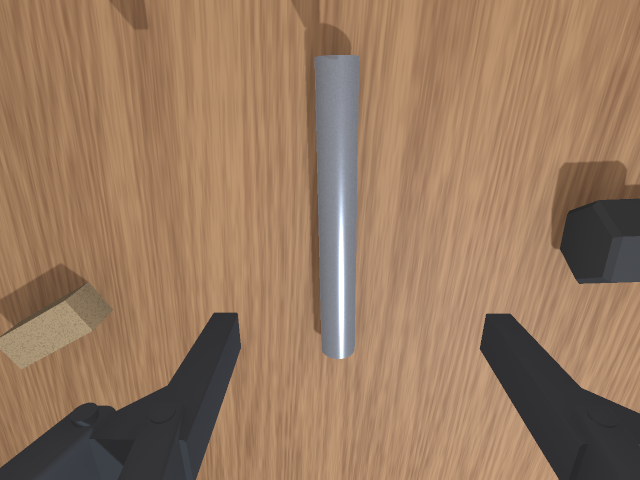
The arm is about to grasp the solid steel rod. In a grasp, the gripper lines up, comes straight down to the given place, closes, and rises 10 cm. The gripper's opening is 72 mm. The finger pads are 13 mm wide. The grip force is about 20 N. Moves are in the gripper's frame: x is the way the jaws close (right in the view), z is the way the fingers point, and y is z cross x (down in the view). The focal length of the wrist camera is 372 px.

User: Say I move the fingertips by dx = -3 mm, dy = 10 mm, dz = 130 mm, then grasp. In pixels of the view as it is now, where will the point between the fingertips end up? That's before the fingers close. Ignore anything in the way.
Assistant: (337, 222)

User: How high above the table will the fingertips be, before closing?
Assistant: 13 mm

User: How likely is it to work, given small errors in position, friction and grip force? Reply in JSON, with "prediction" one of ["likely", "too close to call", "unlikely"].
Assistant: {"prediction": "likely"}

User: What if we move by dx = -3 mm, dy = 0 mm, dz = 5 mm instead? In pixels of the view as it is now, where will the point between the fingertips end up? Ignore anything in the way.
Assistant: (349, 321)

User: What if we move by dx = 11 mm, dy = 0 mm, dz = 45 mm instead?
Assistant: (377, 266)
